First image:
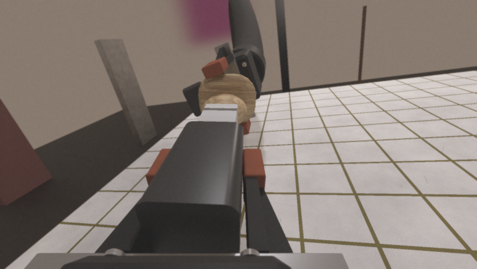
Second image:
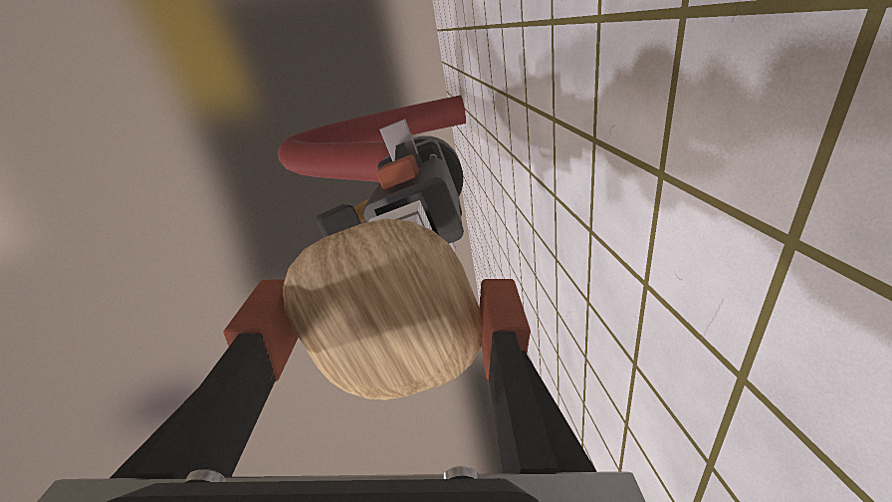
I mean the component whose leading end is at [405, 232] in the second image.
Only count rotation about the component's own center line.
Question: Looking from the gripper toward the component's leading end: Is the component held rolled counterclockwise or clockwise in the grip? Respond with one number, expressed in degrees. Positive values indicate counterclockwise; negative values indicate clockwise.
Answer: 21
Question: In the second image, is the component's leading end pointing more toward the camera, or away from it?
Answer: Away
